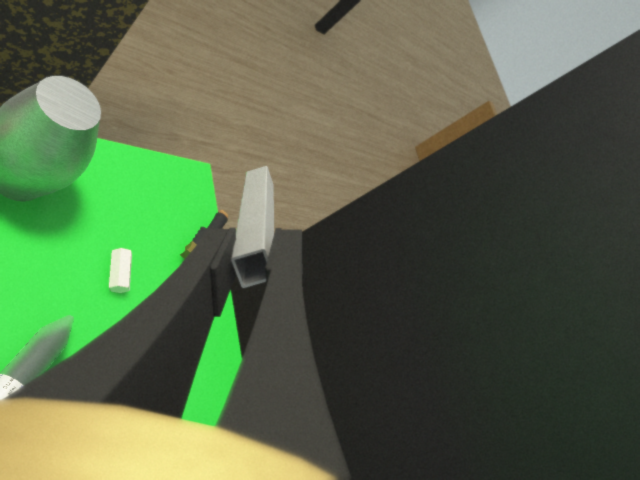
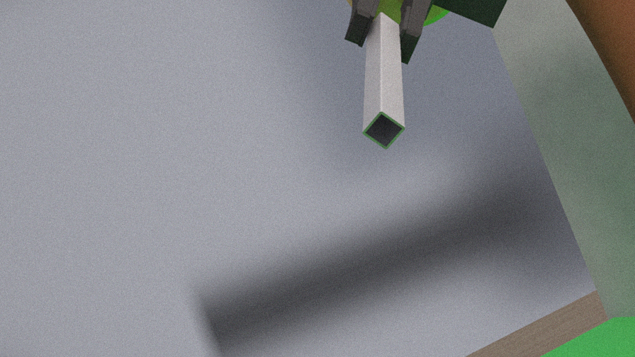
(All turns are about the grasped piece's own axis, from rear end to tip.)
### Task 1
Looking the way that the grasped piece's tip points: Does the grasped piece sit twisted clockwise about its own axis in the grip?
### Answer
no
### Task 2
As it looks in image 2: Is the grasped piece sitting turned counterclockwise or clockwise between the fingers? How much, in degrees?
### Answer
clockwise, 16 deg
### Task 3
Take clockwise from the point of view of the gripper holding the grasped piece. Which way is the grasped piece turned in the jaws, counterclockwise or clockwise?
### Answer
counterclockwise
